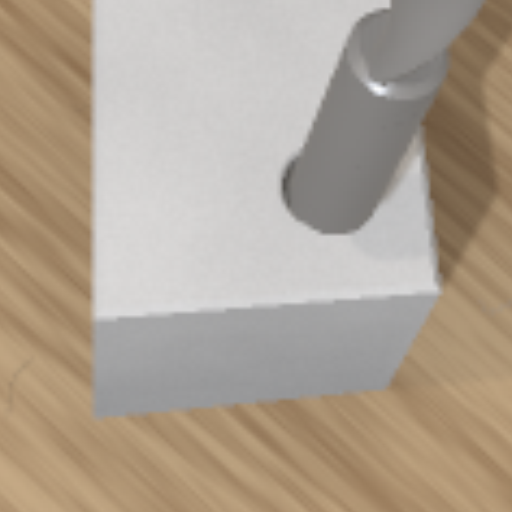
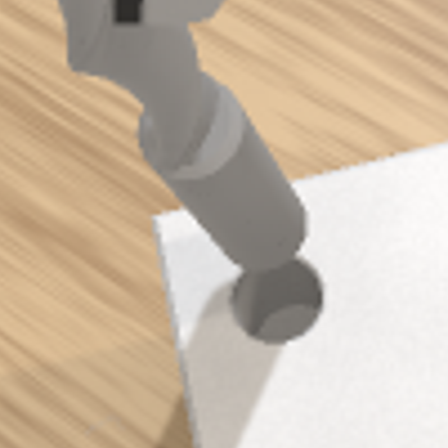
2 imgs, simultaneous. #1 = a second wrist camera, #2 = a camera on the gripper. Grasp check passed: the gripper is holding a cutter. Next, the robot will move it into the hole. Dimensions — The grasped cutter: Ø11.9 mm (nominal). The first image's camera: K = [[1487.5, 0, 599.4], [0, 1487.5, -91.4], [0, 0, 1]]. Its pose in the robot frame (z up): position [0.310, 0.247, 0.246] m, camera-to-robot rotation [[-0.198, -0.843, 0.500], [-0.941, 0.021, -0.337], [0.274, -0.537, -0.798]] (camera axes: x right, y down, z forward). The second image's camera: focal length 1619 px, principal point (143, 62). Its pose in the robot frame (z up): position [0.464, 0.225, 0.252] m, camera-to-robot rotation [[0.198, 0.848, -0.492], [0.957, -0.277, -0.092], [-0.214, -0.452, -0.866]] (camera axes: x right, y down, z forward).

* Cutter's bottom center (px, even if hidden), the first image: (331, 196)
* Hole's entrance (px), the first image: (326, 184)
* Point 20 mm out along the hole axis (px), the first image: (346, 123)
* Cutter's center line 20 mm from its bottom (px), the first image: (365, 125)
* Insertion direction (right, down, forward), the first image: [-0.27, 0.54, 0.80]
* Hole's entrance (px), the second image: (276, 297)
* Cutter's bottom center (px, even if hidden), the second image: (263, 228)
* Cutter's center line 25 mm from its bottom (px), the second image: (217, 164)
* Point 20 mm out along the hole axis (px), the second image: (252, 243)
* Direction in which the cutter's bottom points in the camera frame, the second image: [0.28, 0.38, 0.88]
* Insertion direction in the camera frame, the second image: [0.21, 0.45, 0.87]
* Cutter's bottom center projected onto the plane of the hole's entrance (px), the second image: (274, 255)
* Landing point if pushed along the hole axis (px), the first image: (322, 224)

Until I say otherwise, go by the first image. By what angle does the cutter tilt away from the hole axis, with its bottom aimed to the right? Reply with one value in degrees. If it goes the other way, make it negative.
-3

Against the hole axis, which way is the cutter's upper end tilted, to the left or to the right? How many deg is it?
3° right

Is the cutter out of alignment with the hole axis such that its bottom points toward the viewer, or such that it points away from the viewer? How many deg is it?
5° toward

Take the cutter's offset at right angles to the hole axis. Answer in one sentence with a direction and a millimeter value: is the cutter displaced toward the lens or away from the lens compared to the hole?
It is displaced 5.8 mm toward the lens.

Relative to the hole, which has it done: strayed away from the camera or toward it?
toward

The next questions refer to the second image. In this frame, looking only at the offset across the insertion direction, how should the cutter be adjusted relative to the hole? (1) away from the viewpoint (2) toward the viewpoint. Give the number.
2

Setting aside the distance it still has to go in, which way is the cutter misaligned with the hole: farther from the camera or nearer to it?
Farther
